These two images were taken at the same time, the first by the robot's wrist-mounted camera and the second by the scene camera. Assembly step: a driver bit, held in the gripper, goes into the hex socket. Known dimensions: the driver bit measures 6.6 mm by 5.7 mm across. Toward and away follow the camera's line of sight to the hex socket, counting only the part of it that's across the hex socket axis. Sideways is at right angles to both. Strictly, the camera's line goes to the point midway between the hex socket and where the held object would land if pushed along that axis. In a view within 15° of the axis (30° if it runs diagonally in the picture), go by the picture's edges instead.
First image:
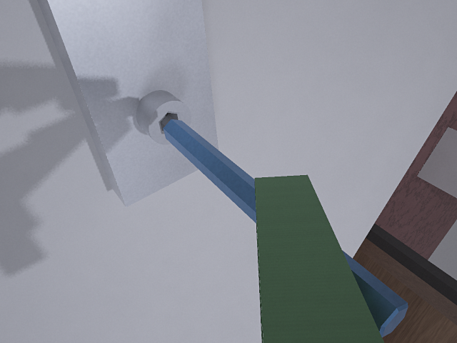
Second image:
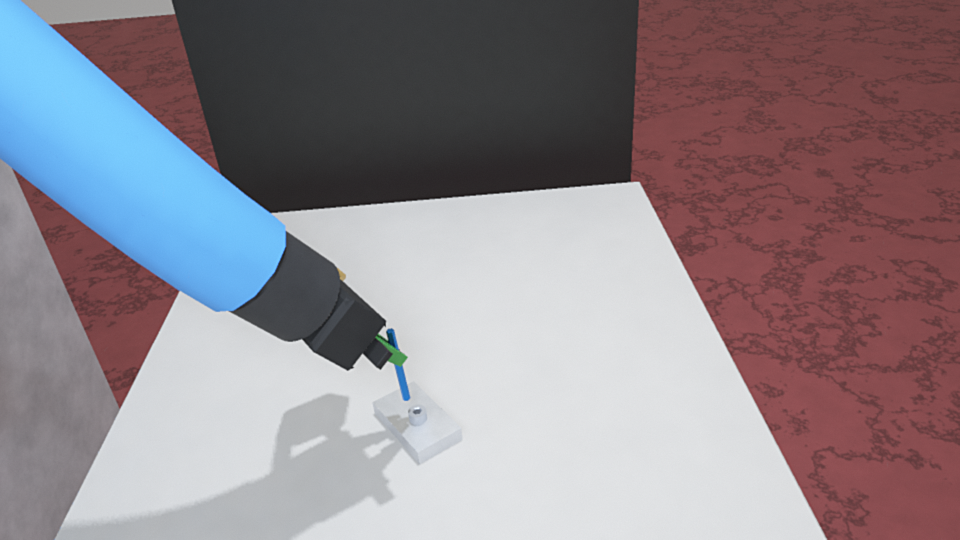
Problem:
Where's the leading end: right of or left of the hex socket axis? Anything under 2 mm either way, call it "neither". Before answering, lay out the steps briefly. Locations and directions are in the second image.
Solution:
Leading end at (406, 398), hex socket at (417, 410)
Gap along the axis ≈ 11.7 mm
Pushed straight in, it lands at (408, 409)
Its miss has a component of 8.3 px left
Scale that way ≈ 1.22 px/mm
Offset = 8.3 / 1.22 = 6.8 mm
So: left
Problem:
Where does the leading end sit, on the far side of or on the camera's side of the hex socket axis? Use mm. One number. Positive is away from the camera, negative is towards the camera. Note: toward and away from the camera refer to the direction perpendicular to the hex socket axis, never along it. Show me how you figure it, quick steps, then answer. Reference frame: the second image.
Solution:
The second image: leading end at (406, 398), hex socket at (417, 410)
The first image: leading end at (173, 128), hex socket at (170, 123)
Let g be the gap along the axis, d the offset away from the second image's camera, and s the offset to the right in the second image
s ≈ -6.8 mm
In the second image it looks 10.9 mm out along the axis: 0.73 g + 0.68 d = 10.9
In the first image it looks 1.4 mm out along the axis: 0.63 g - 0.43 d + 0.65 s = 1.4
Solving: g = 11.6 mm, d = 3.5 mm
So: 3.5
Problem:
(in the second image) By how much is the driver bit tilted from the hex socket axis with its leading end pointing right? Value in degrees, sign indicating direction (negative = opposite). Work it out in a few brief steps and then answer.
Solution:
Leading end at (406, 398)
50 mm back along its center line: (394, 350)
If it were straight, that would be at (398, 351)
The difference has a component of 3.9 px left
At about 1.29 px/mm, that's 3.9 / 1.29 = 3.0 mm
Its rear end leans asin(3.0 / 50) = 3° that way, so its leading end points right
So: 3
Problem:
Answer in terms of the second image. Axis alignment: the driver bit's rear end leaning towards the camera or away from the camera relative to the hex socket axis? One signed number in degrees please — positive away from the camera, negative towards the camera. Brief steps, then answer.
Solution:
Leading end at (406, 398)
50 mm back along its center line: (394, 350)
If it were straight, that would be at (398, 351)
The difference has a component of 1.5 px away from the camera
At about 0.79 px/mm, that's 1.5 / 0.79 = 1.9 mm
Its rear end leans asin(1.9 / 50) = 2° that way, so its leading end points towards the camera
So: 2
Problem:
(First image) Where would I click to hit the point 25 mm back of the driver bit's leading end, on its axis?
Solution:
(222, 172)
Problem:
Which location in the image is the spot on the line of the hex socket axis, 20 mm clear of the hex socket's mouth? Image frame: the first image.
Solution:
(206, 153)
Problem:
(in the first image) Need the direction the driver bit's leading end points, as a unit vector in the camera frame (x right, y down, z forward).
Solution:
[-0.56, -0.47, 0.68]
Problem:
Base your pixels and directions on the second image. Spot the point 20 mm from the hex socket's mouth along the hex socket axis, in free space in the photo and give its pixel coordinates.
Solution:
(414, 392)
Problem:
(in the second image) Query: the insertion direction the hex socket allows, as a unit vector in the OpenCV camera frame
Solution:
[0.07, 0.84, 0.54]
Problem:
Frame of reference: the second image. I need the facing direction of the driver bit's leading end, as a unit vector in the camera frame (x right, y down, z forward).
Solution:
[0.13, 0.85, 0.52]
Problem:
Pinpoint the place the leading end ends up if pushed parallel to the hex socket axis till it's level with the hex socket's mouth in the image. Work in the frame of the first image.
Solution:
(153, 112)
